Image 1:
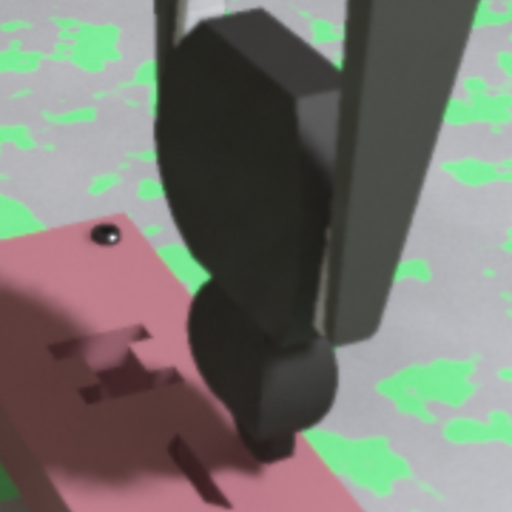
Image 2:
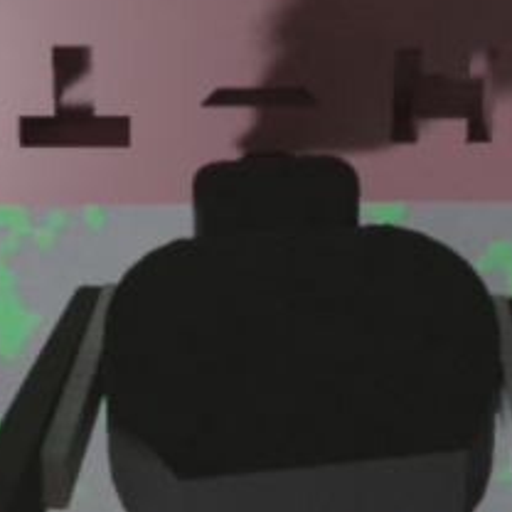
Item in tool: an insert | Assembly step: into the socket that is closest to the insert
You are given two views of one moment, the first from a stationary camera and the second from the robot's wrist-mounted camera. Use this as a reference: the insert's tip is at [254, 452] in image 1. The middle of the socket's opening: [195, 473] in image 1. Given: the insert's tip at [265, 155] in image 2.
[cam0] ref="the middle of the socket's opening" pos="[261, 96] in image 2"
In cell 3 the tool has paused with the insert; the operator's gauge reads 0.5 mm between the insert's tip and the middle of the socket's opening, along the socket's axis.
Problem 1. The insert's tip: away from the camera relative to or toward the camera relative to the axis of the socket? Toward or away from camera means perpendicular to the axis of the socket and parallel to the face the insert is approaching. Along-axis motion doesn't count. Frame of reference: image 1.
Away

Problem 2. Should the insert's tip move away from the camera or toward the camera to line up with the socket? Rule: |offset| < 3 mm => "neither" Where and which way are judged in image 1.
Toward

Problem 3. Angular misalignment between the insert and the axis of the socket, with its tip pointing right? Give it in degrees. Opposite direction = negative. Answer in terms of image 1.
2

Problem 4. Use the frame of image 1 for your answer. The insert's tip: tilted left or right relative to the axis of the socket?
Right

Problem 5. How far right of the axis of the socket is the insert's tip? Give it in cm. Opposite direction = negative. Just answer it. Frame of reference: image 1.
0.76

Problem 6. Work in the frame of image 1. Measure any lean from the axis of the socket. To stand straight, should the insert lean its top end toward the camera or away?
toward

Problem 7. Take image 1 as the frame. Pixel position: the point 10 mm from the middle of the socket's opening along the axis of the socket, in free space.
[200, 414]

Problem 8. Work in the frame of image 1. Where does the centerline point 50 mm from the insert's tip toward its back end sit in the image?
[274, 115]

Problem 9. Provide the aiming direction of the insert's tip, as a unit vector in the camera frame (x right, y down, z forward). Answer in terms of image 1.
[0.06, 0.81, 0.58]

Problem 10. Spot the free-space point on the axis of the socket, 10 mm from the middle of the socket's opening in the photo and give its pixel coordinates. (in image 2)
[260, 130]

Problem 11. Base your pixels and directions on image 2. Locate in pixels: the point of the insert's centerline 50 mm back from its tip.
[312, 427]

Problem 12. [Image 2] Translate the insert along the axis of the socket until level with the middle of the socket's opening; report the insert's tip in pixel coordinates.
[265, 153]

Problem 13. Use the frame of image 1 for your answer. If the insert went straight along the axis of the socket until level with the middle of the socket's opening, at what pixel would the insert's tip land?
[254, 454]

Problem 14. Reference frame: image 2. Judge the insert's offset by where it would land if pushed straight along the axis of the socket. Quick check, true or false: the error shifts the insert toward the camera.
False

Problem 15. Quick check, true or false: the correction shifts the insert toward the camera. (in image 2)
True

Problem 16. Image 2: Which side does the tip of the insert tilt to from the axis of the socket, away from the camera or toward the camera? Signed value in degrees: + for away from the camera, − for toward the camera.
-1
